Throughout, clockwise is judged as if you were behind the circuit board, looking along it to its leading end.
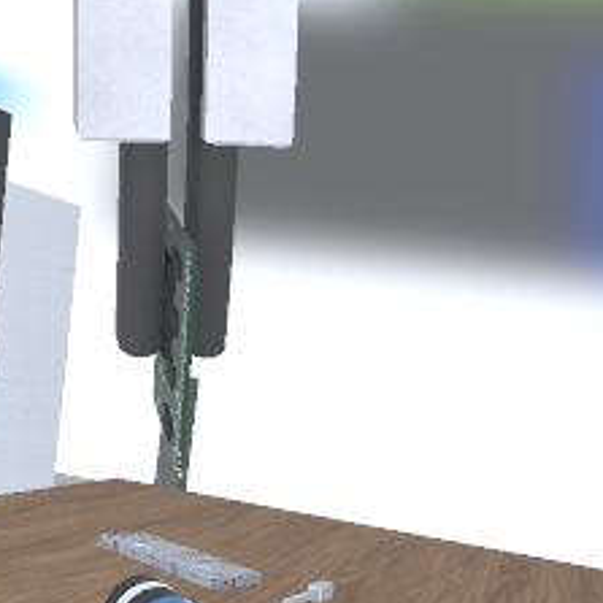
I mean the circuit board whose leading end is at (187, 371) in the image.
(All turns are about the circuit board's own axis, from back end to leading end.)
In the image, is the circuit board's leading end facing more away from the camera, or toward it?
toward
